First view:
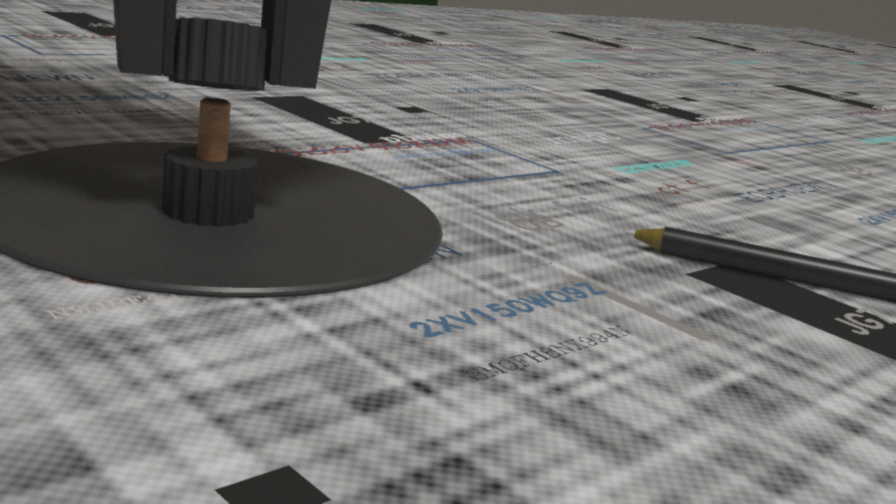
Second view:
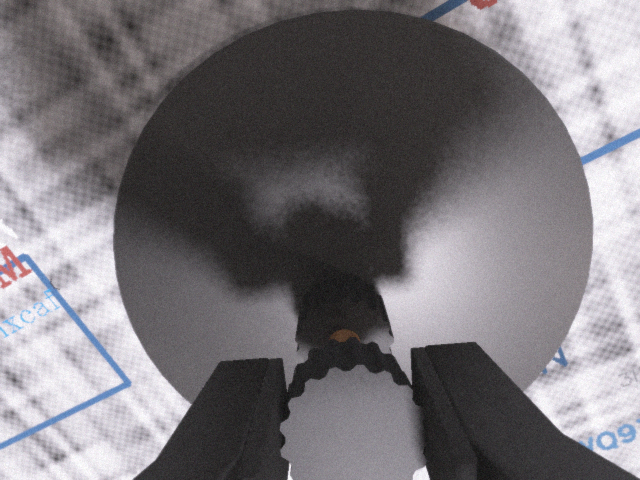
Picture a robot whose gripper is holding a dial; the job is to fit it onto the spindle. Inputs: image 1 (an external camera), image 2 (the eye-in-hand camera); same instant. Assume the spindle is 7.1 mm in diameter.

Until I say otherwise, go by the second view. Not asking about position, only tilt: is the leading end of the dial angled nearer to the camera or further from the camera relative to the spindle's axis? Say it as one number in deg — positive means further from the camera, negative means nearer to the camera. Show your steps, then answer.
If it were straight, the dial would be seen about 39° from end-on
It's seen about 25° from end-on
Its rear end leans 39 - 25 = 14° nearer to the camera, so its leading end points further from the camera
Final answer: 14
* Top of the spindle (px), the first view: (215, 100)
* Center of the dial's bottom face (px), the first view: (216, 85)
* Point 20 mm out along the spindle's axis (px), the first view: (220, 14)
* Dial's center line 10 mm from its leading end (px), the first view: (219, 42)
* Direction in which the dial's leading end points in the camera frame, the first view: [-0.08, 0.99, 0.09]
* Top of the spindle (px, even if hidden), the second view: (347, 384)
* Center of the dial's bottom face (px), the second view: (348, 396)
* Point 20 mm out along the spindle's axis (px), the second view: (353, 475)
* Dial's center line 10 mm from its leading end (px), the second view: (352, 425)
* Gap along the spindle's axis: 3.5 mm
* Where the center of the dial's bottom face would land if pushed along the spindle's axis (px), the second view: (347, 384)
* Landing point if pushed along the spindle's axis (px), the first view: (216, 100)
